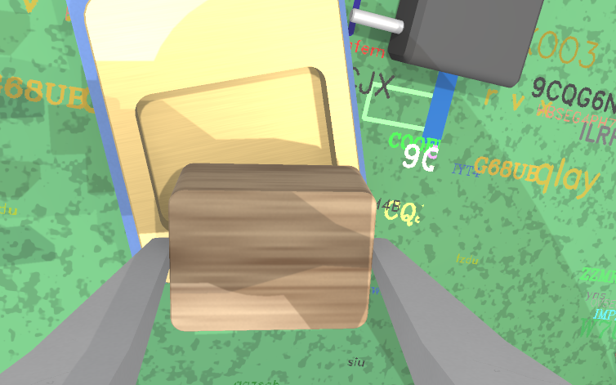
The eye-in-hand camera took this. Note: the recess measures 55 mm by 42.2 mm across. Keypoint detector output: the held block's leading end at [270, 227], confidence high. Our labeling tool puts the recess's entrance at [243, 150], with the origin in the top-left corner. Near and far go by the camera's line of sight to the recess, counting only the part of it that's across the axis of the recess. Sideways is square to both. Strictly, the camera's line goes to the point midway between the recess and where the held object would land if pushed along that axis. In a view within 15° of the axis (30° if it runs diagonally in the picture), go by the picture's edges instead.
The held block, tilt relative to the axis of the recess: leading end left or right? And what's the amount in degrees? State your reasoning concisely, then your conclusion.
Leading end at [270, 227]
20 mm back along its center line: [272, 258]
If it were straight, that would be at [283, 256]
The difference has a component of 10.4 px left
At about 3.85 px/mm, that's 10.4 / 3.85 = 2.7 mm
Its tail end leans asin(2.7 / 20) = 8° that way, so its leading end points right
Answer: Right, 8 degrees
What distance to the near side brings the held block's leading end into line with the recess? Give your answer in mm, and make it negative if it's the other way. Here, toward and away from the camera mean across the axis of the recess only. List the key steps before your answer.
Leading end at [270, 227], recess at [243, 150]
Gap along the axis ≈ 5.5 mm
Pushed straight in, it lands at [268, 220]
Its miss has a component of 73.6 px to the far side
Scale that way ≈ 3.13 px/mm
Offset = 73.6 / 3.13 = 23.5 mm
Answer: 23.5
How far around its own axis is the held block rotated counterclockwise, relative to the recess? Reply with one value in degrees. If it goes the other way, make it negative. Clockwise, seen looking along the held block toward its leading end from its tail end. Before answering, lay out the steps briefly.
Across its leading end, its midline runs from [181, 226] to [357, 227]
Matched to the recess, that would run from [183, 242] to [356, 212]
So it's rolled about 11° clockwise
Answer: -11
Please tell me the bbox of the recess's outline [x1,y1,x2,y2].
[131, 63, 341, 236]
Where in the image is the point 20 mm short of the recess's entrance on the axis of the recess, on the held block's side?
[252, 170]
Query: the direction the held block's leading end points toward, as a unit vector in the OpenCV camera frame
[-0.10, -0.26, 0.96]
